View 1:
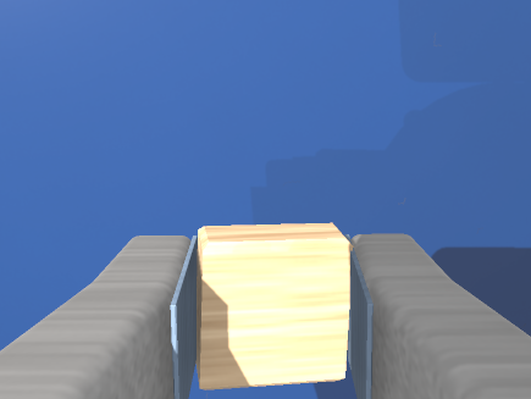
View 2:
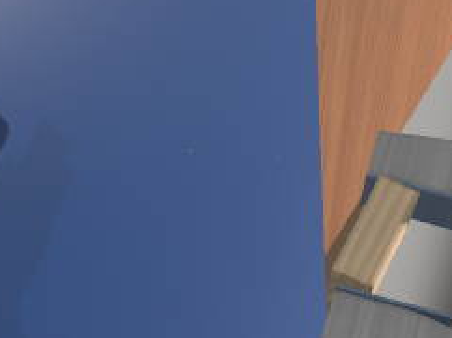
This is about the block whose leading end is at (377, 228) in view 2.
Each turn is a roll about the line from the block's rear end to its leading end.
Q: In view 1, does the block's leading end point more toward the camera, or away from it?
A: Away
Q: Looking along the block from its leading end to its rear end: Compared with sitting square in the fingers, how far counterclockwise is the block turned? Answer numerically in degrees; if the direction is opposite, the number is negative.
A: -10.9
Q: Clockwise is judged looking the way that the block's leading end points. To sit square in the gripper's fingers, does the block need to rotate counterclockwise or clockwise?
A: Clockwise
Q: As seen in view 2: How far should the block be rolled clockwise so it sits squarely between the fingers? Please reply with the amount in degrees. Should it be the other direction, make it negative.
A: -10.9
